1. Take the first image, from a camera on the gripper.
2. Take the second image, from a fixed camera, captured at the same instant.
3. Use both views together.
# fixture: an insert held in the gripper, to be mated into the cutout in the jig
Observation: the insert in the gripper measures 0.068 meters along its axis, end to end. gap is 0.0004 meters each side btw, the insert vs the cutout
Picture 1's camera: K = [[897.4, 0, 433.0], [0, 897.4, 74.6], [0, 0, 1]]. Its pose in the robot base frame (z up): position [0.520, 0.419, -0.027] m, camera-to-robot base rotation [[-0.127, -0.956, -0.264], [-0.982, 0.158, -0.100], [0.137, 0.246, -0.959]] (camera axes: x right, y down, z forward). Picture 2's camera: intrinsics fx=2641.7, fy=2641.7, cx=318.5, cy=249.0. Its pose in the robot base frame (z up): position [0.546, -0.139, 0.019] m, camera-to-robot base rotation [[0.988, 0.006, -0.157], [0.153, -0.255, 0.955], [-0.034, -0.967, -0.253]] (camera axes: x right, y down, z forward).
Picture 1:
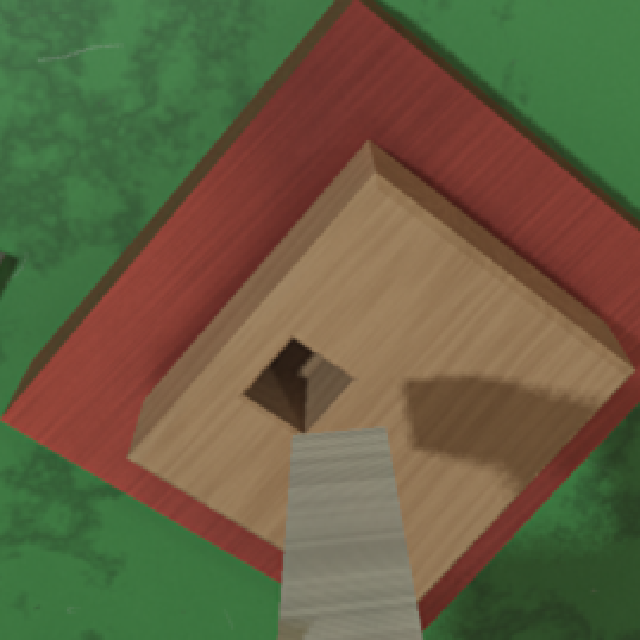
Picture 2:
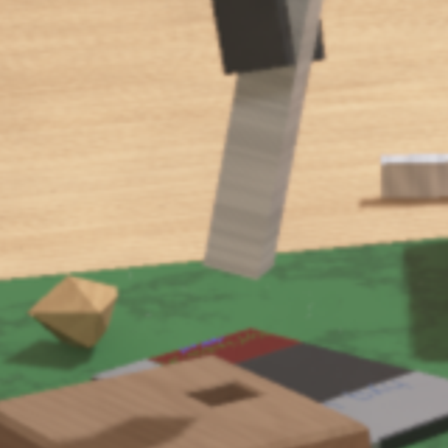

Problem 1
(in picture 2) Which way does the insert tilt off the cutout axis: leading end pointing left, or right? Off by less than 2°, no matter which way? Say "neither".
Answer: left

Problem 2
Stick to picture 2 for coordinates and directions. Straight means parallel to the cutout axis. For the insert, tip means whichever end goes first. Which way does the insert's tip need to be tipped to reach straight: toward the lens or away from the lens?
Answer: Toward the lens, by 3.7°.

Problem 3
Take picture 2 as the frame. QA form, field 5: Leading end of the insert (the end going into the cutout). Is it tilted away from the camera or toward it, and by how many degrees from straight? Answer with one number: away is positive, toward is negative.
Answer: 3.7°

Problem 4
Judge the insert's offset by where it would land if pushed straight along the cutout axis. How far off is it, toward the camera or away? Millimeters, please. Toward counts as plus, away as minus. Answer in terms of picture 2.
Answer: +8 mm

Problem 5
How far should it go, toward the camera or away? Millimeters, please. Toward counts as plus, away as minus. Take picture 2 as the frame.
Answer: -8 mm
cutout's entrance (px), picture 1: (298, 389)
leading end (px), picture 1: (341, 476)
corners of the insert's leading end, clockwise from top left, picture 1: (292, 435), (385, 426), (389, 517), (296, 527)
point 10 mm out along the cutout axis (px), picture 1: (298, 424)
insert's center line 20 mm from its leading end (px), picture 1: (345, 556)
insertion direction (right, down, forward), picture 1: [-0.14, -0.25, 0.96]
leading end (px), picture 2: (238, 265)
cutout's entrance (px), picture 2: (223, 393)
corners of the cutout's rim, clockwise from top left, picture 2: (182, 391), (233, 380), (263, 394), (212, 406)
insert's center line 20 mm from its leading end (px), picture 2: (253, 181)
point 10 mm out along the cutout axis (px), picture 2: (221, 351)
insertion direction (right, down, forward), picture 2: [0.03, 0.97, 0.25]
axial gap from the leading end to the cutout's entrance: 33 mm
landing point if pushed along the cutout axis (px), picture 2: (244, 403)
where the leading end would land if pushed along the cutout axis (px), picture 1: (334, 349)

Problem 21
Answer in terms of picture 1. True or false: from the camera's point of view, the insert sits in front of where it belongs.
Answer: True

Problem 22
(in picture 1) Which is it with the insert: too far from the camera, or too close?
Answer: Too close to the camera, 7 mm.
